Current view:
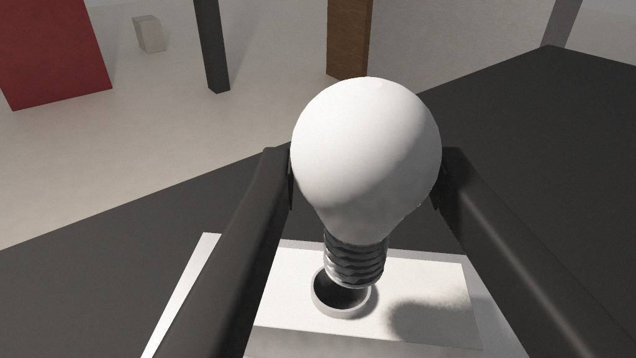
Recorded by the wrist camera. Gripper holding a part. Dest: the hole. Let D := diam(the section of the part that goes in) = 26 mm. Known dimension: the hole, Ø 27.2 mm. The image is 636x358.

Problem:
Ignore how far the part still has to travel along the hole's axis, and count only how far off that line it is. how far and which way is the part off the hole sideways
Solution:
5.0 mm right
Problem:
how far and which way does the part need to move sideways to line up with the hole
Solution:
5.0 mm left
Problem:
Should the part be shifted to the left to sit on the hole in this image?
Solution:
Yes
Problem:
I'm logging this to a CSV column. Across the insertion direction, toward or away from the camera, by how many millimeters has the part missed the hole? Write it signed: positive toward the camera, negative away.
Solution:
12.2
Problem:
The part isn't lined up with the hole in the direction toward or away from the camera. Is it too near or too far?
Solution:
Too near
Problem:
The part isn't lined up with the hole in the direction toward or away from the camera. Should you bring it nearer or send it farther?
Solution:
Farther
